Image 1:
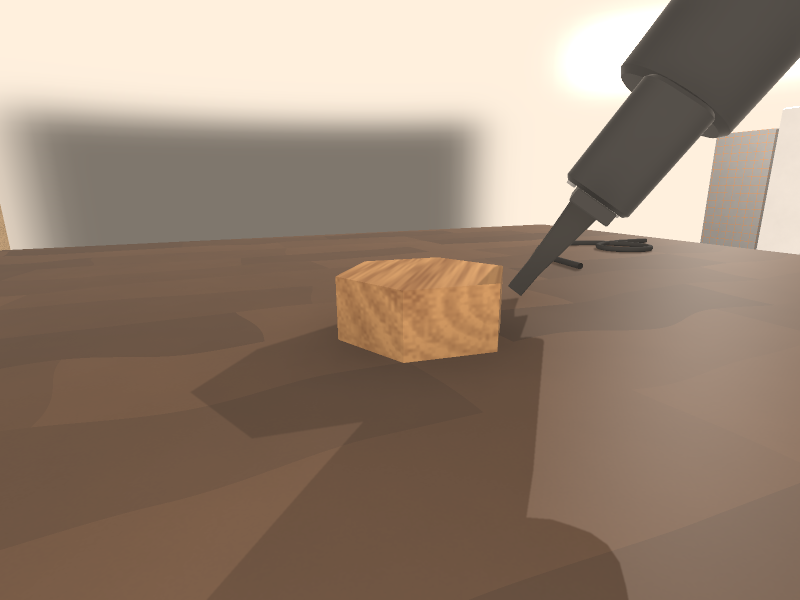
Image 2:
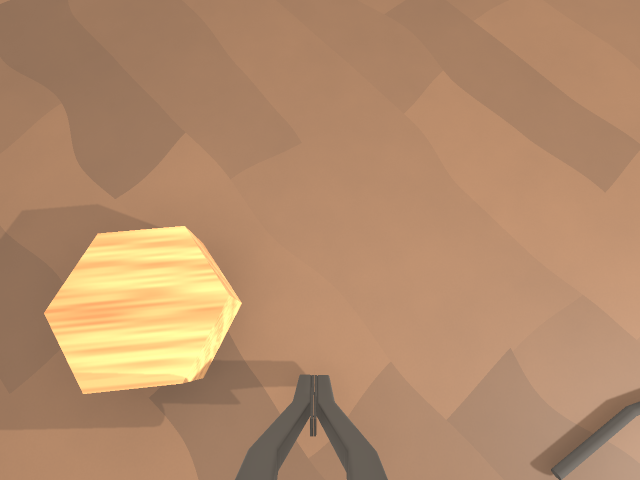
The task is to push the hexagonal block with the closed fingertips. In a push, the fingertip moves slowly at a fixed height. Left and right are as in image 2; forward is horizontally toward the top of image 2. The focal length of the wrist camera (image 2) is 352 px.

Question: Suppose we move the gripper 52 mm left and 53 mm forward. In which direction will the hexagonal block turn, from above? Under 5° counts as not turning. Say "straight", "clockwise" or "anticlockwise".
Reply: anticlockwise

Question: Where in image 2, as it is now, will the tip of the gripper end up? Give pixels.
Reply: (212, 272)

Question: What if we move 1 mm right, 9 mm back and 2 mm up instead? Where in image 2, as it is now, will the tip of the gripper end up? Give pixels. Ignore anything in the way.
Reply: (316, 405)

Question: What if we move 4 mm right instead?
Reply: (322, 383)

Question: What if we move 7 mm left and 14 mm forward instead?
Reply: (300, 351)

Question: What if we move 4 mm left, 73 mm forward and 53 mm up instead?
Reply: (303, 193)

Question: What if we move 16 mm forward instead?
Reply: (314, 346)
